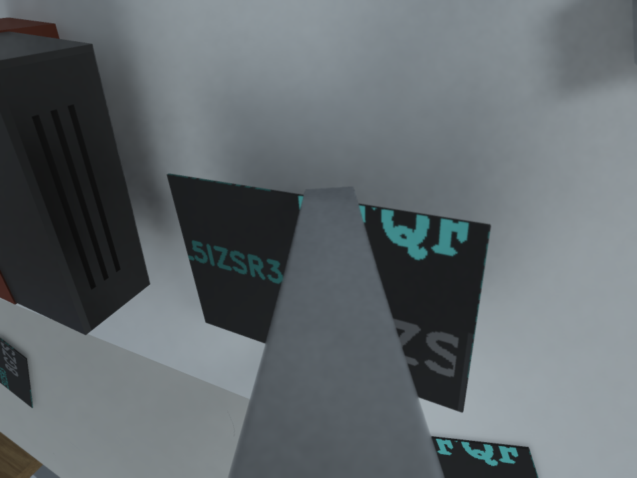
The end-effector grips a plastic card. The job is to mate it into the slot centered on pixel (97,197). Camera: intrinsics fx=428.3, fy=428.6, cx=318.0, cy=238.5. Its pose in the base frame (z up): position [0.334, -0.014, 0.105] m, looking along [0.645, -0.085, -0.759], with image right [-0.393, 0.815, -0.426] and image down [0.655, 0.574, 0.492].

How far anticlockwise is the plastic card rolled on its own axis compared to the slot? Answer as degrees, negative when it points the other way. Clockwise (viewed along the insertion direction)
-1

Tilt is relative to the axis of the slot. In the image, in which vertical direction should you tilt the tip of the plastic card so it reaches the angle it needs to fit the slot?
Up

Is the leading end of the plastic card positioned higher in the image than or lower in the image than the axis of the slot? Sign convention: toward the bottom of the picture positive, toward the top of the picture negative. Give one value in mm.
7.9

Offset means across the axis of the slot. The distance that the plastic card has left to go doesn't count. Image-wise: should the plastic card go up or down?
Up

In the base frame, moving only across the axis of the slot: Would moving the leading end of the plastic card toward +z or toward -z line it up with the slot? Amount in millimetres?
7.0 mm +z

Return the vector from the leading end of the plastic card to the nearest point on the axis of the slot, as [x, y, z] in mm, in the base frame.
[-15.6, -6.9, 7.0]

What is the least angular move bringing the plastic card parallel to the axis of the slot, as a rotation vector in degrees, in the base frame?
[-3, -1, -7]

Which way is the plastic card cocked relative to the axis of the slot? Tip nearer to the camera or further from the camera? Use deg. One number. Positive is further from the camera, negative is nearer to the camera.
7

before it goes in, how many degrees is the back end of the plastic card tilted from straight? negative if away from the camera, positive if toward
+7°

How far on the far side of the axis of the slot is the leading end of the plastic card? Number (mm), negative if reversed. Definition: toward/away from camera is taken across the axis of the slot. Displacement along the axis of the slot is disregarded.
16.6
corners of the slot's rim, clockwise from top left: [68, 108], [74, 106], [120, 268], [115, 271]
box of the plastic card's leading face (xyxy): [167, 177, 206, 319]

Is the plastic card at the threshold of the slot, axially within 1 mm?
no
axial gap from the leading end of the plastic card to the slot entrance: 25.2 mm
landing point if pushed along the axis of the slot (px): [127, 234]
